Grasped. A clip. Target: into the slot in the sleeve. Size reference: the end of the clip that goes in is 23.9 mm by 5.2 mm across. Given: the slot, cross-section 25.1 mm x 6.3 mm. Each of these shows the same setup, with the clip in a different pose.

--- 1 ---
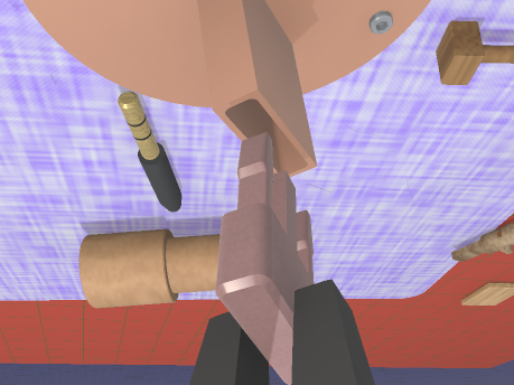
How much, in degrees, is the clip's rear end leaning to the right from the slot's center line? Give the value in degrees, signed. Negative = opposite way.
-6.4
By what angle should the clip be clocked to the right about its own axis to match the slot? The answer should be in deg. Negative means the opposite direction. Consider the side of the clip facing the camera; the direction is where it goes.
-3.7
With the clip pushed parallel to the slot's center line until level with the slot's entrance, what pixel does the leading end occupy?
(270, 142)

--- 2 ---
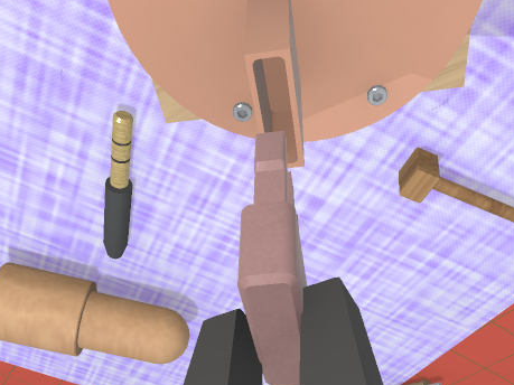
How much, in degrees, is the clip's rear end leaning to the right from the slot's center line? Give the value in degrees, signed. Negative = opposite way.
0.1
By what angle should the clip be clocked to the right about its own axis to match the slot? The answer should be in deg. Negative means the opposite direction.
0.0
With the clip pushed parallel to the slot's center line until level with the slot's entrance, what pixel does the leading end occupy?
(278, 115)

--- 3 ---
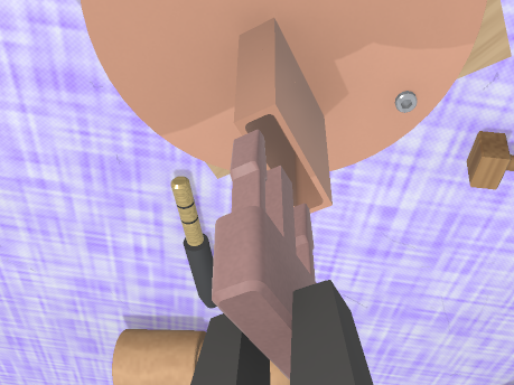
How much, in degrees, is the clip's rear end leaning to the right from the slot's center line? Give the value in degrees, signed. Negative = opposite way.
0.9
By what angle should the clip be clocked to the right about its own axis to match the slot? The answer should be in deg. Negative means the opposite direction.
0.0
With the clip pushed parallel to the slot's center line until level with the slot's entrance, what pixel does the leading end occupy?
(273, 143)

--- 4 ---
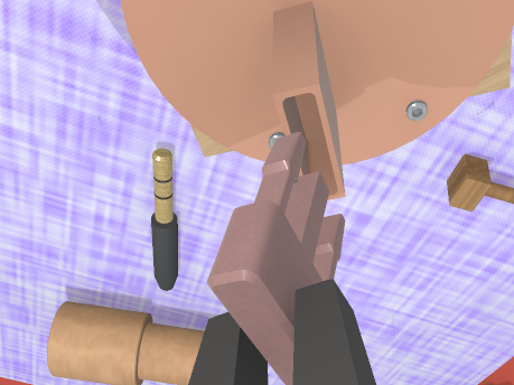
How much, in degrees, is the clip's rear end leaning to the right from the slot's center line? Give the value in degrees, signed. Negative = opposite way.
-11.7
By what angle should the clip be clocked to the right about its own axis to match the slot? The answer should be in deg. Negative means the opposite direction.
11.1
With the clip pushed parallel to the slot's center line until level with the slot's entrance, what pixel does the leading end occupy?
(309, 140)

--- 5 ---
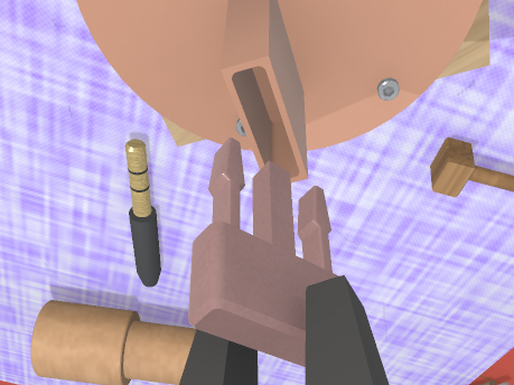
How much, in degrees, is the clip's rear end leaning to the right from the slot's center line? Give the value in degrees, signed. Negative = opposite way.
2.0
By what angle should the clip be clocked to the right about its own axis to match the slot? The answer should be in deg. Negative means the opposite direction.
36.0
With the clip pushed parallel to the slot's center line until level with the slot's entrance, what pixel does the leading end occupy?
(271, 139)

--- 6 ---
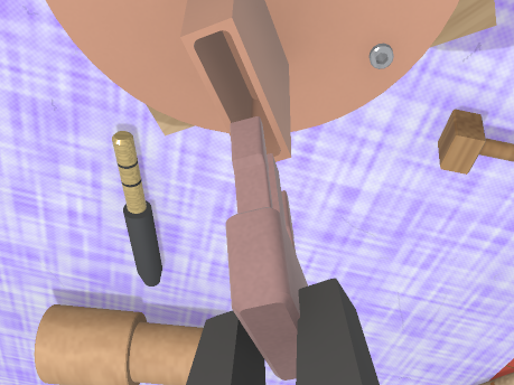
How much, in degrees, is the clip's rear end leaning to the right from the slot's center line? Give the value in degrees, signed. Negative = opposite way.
6.2
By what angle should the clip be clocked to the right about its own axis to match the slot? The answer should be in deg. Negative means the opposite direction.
-6.1
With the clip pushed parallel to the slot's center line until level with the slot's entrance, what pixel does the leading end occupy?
(261, 148)

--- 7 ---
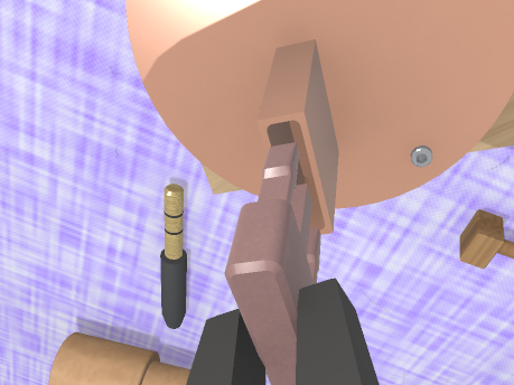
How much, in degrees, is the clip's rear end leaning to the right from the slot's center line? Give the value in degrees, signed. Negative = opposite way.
0.0
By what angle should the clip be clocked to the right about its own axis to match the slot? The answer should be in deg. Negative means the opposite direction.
0.0
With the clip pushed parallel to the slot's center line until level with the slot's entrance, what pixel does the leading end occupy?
(298, 179)

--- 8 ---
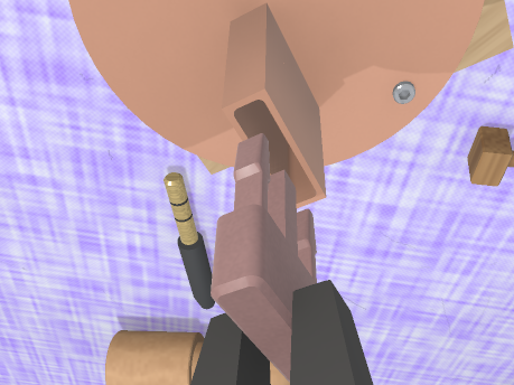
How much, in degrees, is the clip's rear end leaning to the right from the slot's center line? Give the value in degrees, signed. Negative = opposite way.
0.0
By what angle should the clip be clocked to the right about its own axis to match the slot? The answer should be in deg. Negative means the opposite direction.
0.0
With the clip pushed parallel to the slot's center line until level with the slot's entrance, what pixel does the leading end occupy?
(277, 156)
